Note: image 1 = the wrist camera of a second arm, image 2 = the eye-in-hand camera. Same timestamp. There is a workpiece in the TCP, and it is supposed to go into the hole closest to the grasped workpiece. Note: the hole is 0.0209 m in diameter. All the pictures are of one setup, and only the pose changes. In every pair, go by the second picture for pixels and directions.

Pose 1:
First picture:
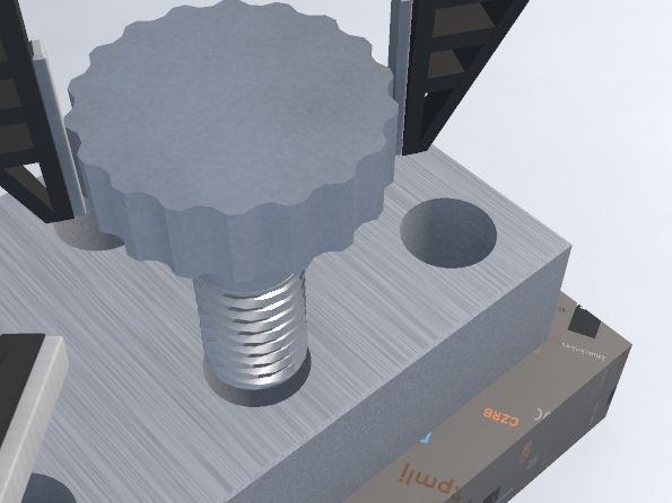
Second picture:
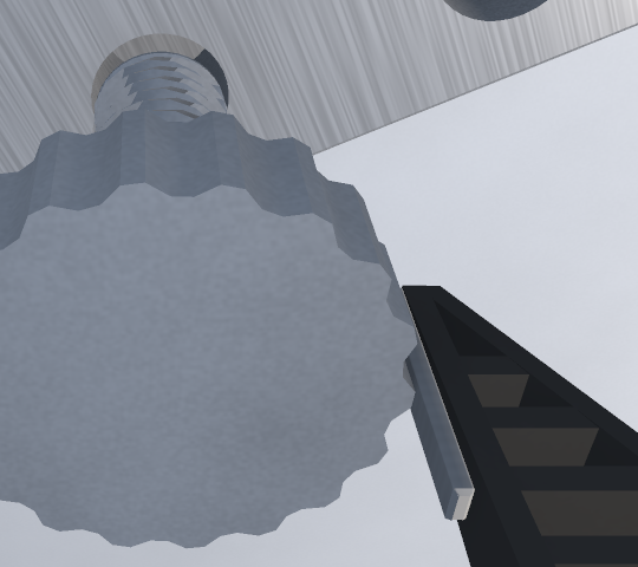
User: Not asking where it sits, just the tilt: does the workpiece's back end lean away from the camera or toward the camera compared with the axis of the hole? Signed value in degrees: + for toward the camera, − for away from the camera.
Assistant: 0
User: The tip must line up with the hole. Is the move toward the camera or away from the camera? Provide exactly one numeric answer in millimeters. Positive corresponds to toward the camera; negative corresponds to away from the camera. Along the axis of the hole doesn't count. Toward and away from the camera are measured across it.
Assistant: 0.0
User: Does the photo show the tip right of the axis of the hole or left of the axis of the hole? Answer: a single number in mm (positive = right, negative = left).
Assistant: 0.0
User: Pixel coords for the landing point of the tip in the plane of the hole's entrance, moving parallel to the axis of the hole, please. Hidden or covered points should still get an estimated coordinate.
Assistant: (159,99)

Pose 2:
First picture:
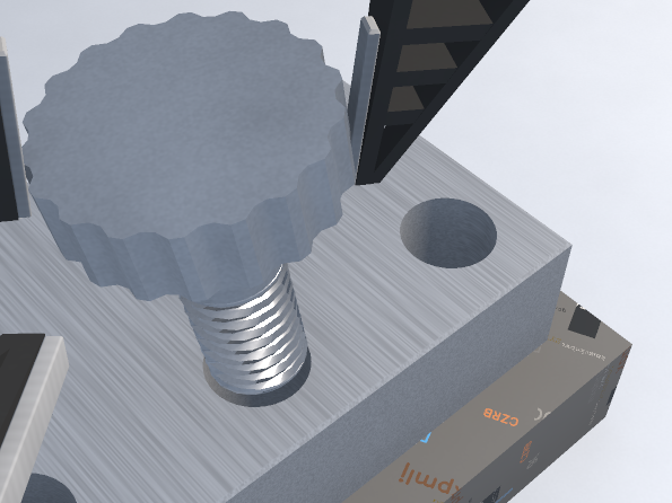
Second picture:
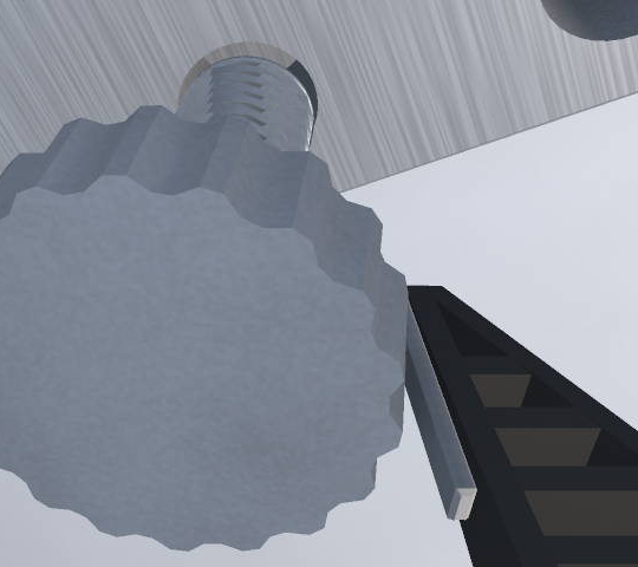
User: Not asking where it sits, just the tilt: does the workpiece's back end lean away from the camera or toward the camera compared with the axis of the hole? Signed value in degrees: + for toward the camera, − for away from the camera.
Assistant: 0
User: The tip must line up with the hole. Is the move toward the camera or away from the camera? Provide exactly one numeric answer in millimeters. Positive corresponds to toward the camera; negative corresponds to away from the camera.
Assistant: 0.0
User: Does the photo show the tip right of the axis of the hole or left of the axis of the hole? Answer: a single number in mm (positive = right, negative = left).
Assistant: 0.3
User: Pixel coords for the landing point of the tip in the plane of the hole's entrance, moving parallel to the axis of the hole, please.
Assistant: (249,108)

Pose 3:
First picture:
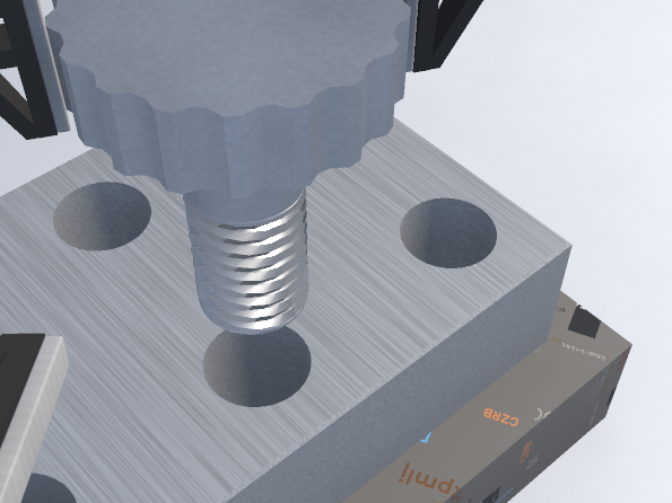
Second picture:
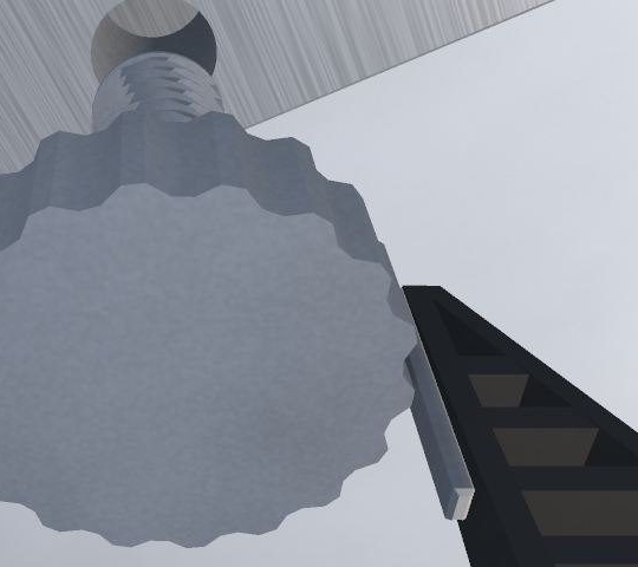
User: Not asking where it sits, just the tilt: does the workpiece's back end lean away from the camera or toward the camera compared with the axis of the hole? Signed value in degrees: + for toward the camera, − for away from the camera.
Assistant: 0
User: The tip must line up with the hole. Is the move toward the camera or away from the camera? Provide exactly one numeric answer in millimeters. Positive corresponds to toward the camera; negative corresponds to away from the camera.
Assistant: 0.0
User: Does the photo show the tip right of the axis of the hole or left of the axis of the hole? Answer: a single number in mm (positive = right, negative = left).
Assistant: 0.4
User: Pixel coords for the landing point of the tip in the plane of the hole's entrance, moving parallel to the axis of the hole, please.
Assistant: (156,55)
